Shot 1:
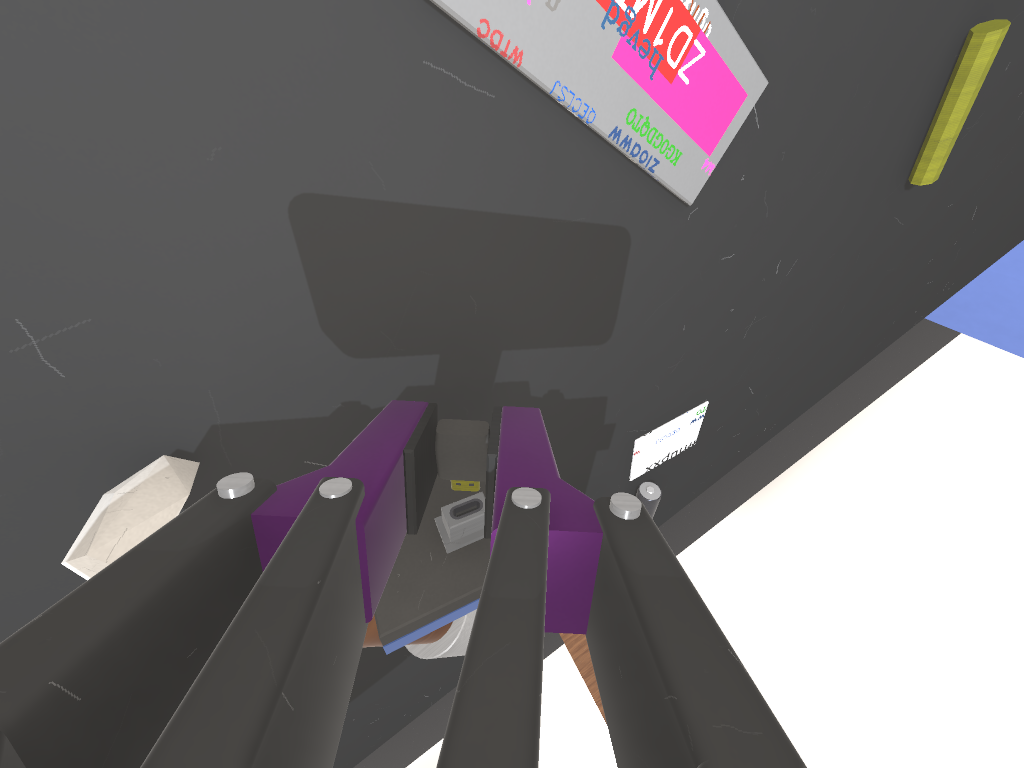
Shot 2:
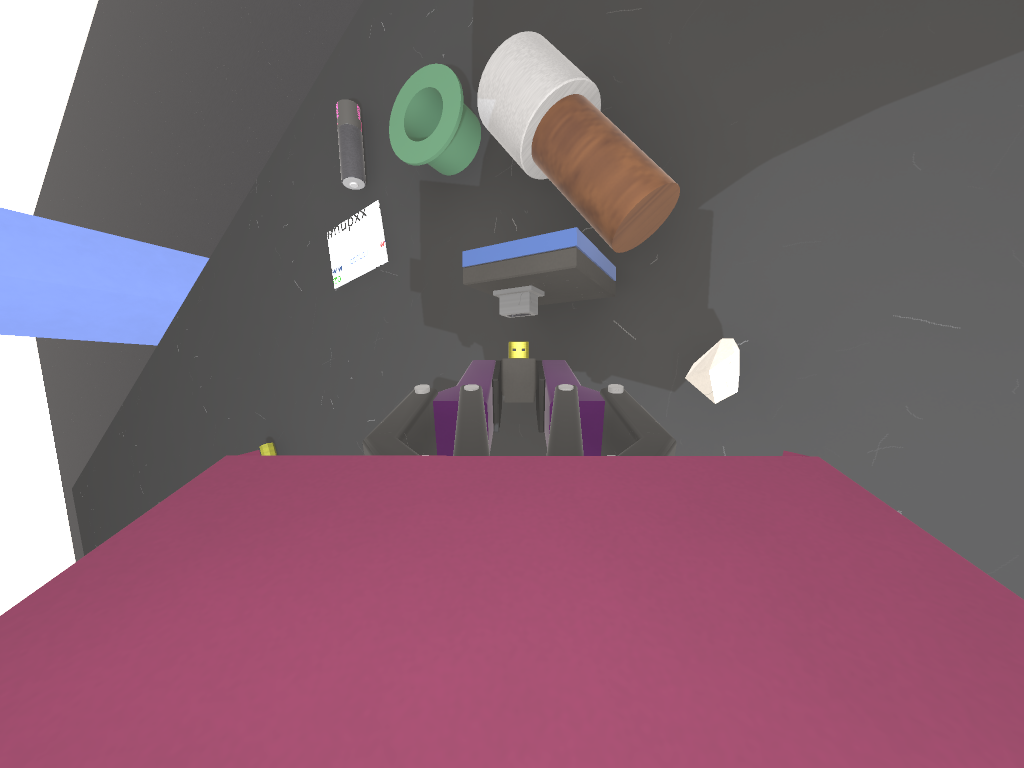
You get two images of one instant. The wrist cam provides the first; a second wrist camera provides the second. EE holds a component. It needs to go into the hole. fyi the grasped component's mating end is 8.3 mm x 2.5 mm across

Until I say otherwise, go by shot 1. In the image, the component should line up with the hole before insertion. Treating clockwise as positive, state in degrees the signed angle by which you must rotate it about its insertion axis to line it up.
-28°
